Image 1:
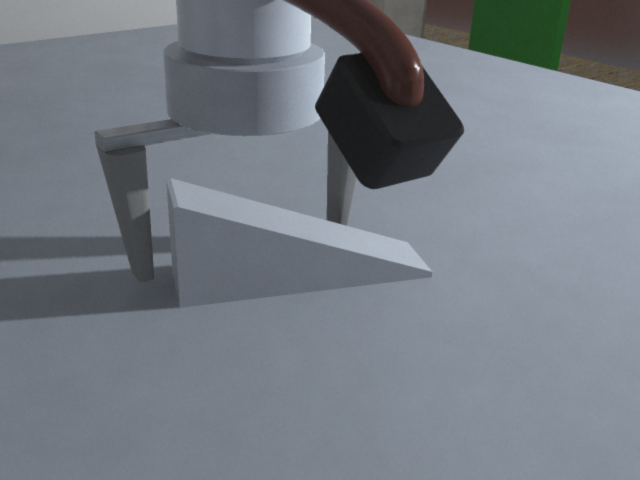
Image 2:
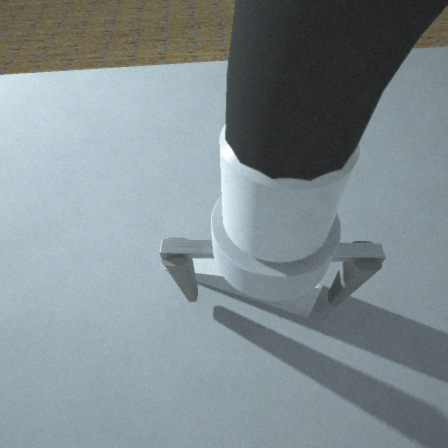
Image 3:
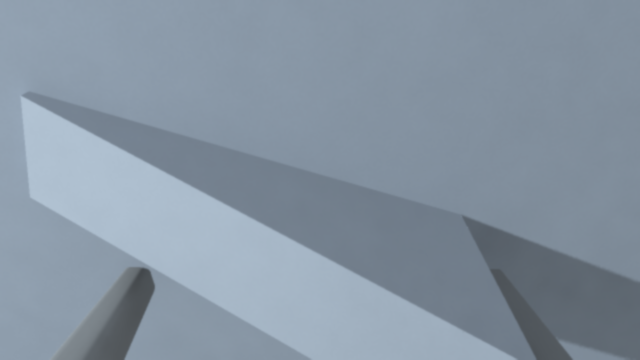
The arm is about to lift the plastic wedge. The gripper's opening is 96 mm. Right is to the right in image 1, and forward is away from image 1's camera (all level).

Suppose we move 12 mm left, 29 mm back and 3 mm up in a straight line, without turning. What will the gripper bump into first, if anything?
The plastic wedge
